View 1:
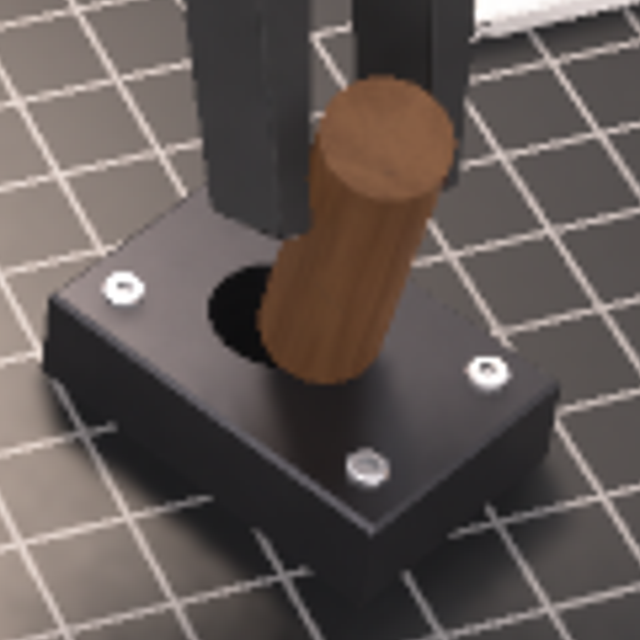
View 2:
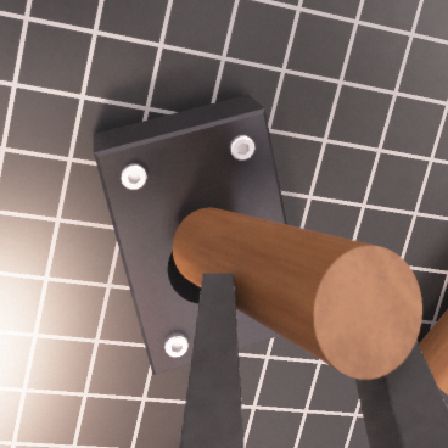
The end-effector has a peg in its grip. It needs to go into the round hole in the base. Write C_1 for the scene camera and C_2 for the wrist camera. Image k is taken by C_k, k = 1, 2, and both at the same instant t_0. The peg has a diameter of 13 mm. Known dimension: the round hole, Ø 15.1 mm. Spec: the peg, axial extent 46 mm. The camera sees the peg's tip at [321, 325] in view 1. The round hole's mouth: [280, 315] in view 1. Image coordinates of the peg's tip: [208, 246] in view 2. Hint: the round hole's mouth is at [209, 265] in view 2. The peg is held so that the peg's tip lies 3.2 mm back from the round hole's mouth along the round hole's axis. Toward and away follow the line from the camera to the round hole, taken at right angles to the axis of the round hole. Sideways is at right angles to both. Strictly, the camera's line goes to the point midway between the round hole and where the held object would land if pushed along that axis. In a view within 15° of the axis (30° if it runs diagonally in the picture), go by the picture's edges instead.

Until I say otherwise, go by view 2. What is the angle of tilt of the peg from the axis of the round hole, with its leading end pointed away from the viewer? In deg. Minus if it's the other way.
13
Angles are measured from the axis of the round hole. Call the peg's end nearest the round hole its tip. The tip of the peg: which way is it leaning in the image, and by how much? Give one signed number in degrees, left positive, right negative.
16°
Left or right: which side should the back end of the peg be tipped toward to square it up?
Left
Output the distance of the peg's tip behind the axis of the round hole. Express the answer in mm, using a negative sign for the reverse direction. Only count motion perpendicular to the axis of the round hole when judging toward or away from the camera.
-5.4
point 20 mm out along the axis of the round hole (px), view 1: [300, 181]
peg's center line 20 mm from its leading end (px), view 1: [349, 246]
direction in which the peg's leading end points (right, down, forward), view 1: [0.01, 0.49, 0.87]
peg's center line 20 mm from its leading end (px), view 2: [259, 266]
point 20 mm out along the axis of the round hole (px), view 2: [235, 332]
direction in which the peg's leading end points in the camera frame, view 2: [-0.34, 0.11, 0.93]
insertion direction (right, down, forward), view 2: [-0.18, -0.20, 0.96]
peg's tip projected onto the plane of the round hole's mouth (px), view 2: [205, 237]
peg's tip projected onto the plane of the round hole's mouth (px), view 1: [318, 346]
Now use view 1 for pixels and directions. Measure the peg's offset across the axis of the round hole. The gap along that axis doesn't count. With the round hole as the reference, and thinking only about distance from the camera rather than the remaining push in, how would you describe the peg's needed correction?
Further from the camera
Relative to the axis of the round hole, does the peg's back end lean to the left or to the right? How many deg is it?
4° right
